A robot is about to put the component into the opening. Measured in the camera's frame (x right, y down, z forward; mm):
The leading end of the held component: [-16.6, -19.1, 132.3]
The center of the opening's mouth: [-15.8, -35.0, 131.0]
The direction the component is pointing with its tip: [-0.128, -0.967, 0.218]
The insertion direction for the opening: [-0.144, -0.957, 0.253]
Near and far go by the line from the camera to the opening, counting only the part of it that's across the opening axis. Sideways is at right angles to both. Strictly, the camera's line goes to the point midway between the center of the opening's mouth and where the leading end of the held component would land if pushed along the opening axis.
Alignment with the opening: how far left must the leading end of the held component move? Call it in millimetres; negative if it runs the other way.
-2.7

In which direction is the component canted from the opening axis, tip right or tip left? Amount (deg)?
0.8° right

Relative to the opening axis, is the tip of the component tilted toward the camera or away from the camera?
toward

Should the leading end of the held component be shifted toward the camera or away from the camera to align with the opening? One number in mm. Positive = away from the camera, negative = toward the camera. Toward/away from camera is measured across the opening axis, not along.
-5.5
